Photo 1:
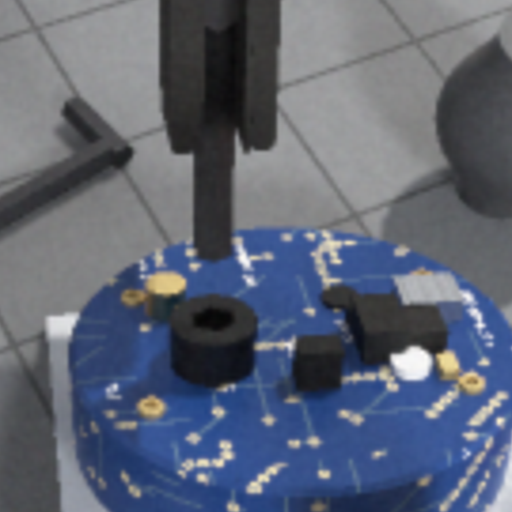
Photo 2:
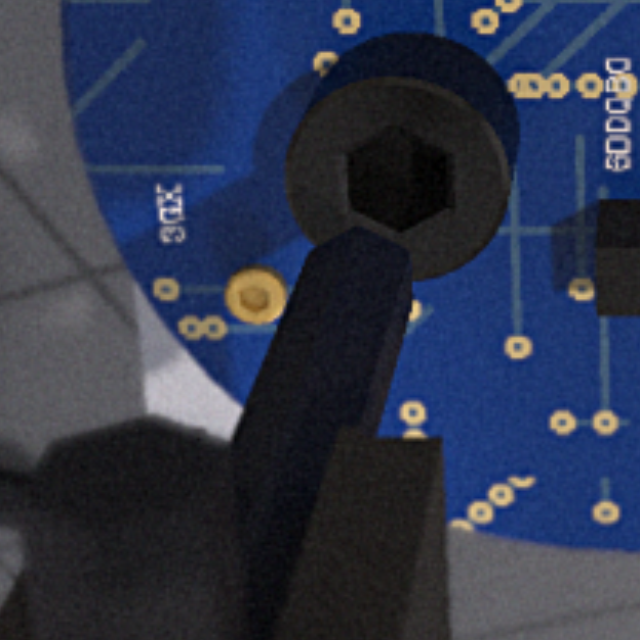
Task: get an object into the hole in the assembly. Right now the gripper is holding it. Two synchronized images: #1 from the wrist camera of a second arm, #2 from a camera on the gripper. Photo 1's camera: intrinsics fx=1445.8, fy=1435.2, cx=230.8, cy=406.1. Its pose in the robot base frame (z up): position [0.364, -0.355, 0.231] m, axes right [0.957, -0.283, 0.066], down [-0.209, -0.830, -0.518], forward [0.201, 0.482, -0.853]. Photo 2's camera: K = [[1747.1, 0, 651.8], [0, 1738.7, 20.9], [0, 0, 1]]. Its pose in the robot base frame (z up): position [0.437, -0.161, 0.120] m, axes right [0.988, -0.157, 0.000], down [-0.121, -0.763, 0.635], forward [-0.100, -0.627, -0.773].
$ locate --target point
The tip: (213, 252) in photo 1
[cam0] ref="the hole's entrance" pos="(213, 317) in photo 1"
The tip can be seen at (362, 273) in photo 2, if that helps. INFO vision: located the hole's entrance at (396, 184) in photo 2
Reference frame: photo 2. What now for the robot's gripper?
It's lined up and straight, so push it straight in.
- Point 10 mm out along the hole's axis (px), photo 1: (214, 263)
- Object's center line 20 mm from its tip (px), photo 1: (214, 135)
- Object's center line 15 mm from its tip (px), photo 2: (311, 422)
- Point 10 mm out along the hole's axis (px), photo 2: (371, 258)
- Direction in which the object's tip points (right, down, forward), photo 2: [0.00, -0.32, 0.95]
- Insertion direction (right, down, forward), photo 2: [0.00, -0.32, 0.95]
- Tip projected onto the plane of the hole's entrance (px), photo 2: (393, 184)
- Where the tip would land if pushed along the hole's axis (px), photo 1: (212, 317)
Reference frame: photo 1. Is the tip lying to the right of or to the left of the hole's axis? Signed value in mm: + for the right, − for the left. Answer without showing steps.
-0.2
